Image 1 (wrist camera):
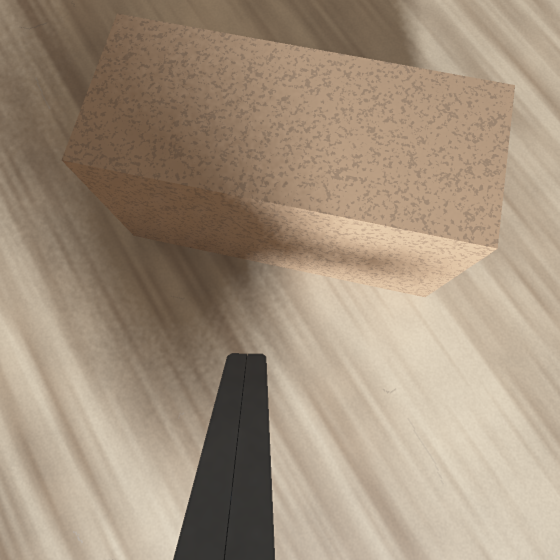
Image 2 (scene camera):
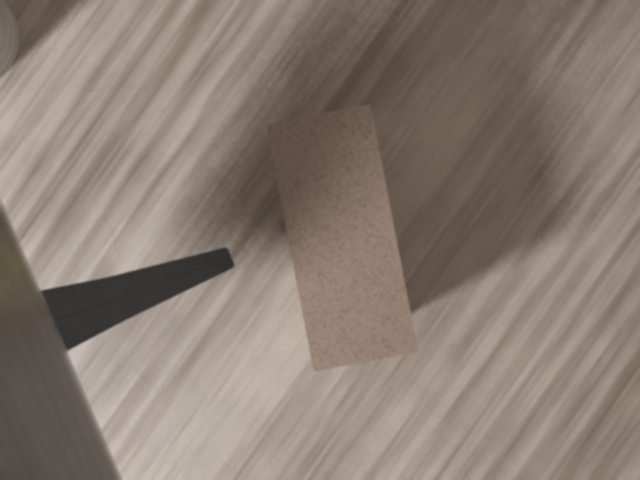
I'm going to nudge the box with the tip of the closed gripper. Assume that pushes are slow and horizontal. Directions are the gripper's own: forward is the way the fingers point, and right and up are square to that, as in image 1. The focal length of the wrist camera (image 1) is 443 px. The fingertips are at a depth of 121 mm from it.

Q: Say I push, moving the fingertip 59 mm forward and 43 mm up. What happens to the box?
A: It slides, and turns clockwise by about 40° (seen from above).
